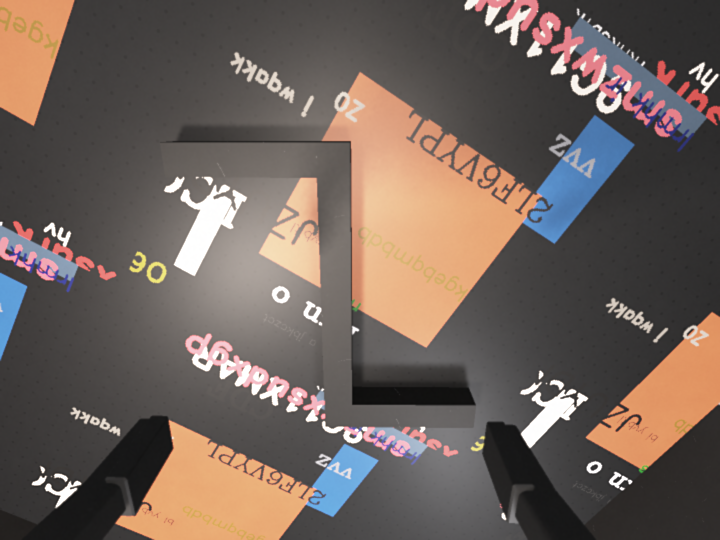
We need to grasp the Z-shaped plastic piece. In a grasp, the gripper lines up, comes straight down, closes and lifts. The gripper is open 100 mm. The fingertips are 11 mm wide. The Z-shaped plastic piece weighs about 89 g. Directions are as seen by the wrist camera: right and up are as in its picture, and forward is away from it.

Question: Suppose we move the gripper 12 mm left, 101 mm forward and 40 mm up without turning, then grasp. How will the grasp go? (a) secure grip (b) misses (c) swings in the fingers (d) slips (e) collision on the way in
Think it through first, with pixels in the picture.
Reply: Open fingertips: (233, 291) and (408, 294)
Their height above the table: 11 mm
Way in: clear.
The fingers overlap it by 8 mm from their tips.
Width at the pads: 16 mm
Once gripped, the pads press on it head-on.
Weight: about 89 g
Center of mass: (337, 296), 3 mm horizontally from the middle of where it's gripped
The pads can hold that.
Answer: a

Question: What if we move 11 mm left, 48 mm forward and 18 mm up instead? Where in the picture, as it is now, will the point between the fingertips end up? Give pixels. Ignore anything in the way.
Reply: (311, 349)

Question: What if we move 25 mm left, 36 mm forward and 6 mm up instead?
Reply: (274, 383)

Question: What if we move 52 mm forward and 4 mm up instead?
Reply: (336, 379)

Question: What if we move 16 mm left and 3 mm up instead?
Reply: (278, 424)
